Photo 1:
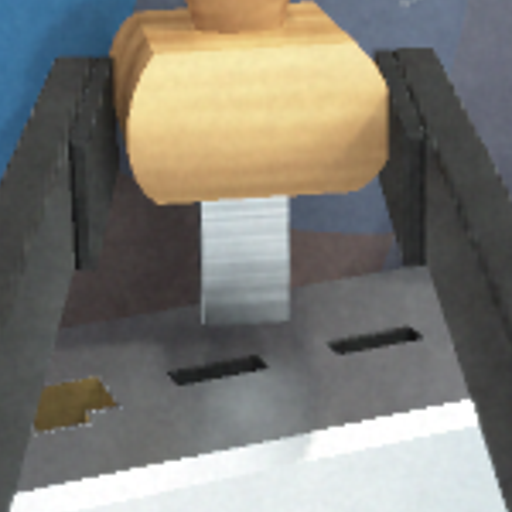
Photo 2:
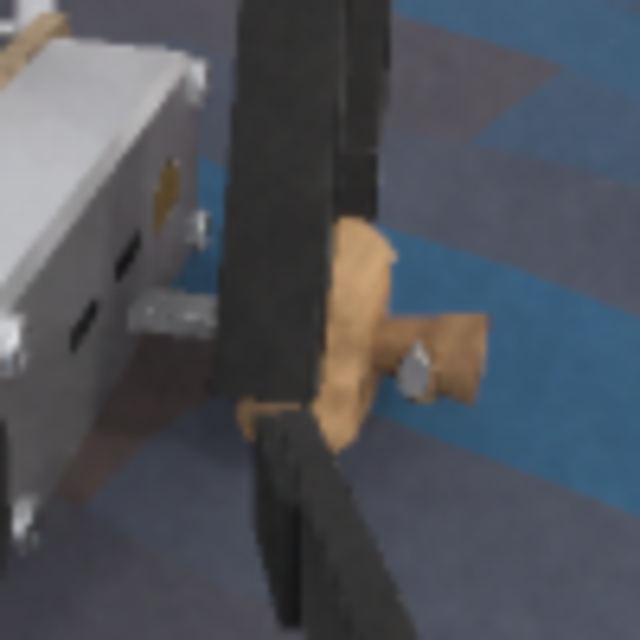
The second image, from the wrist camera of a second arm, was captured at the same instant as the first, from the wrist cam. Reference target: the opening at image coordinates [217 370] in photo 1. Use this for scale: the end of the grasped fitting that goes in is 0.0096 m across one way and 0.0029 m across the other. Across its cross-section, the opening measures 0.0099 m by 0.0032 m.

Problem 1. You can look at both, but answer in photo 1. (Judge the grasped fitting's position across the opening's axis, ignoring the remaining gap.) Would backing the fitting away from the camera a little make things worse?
Yes

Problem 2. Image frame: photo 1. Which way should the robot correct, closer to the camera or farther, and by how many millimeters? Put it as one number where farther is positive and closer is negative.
-6.3 mm

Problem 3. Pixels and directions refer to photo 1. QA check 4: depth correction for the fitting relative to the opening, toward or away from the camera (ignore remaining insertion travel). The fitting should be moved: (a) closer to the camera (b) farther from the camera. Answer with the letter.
a

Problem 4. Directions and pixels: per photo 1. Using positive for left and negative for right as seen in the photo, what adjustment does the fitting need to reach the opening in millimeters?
+3.2 mm

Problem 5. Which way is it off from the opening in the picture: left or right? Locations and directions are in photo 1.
Right

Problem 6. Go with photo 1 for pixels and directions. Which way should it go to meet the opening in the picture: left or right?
Left

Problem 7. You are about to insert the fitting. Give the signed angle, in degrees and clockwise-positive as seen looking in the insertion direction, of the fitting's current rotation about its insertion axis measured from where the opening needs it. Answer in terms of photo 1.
+12.3°

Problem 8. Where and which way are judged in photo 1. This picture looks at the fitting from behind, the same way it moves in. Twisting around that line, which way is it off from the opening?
Clockwise.

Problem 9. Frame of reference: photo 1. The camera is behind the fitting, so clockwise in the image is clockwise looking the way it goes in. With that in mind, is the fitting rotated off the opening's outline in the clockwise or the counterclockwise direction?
It's rotated off in the clockwise direction.

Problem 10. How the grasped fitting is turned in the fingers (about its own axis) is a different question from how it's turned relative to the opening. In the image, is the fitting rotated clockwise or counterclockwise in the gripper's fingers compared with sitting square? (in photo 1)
counterclockwise

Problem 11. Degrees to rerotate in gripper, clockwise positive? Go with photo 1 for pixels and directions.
+9.1°
